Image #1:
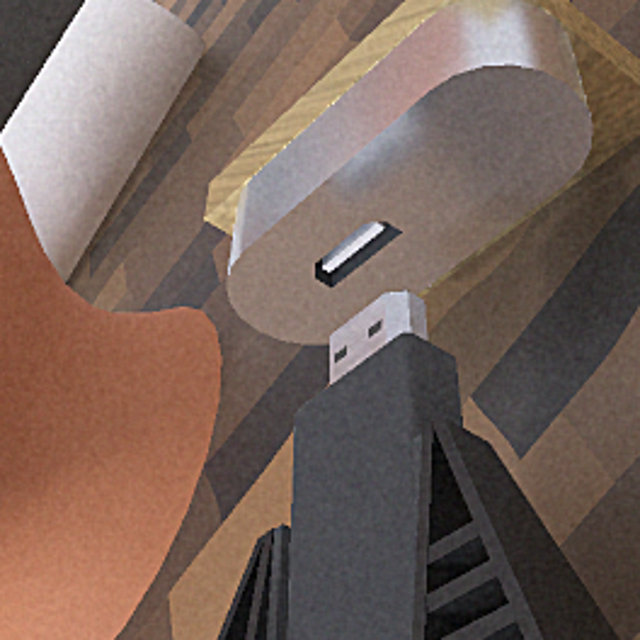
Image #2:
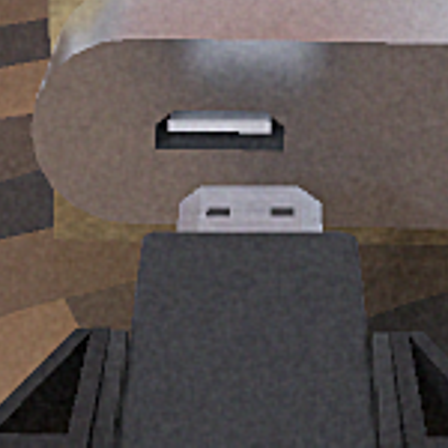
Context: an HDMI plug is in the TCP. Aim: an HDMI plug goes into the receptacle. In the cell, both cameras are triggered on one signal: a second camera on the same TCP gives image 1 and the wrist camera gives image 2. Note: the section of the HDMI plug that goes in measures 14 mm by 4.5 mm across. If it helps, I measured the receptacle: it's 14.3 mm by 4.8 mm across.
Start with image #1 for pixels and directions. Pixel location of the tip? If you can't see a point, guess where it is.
(370, 320)

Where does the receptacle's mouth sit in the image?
(352, 252)

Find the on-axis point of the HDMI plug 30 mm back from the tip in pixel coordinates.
(379, 564)

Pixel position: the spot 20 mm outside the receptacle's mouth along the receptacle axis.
(350, 378)

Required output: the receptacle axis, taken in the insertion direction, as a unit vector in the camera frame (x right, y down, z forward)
[0.00, -0.60, 0.80]

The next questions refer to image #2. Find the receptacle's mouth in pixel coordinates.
(219, 130)

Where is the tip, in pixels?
(250, 204)

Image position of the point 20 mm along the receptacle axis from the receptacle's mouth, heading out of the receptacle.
(211, 244)

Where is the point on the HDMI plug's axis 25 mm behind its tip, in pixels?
(248, 394)

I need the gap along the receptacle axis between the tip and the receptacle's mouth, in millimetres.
13.7 mm

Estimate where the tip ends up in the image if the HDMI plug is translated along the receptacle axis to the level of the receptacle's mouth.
(252, 130)

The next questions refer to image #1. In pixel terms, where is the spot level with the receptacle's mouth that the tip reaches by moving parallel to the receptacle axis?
(370, 238)

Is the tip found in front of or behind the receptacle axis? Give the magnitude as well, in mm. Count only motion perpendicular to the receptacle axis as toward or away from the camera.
In front, 2.7 mm

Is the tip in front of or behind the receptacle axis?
In front

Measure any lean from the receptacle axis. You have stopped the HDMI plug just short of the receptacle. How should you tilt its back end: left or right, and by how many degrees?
Left, 1.6°

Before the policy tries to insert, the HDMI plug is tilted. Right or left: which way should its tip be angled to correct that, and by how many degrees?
Right, 1.6 degrees

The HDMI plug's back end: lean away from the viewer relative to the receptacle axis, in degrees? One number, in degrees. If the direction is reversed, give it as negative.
0.6

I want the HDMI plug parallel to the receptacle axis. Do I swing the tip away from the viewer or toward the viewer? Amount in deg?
Away, 0.6°
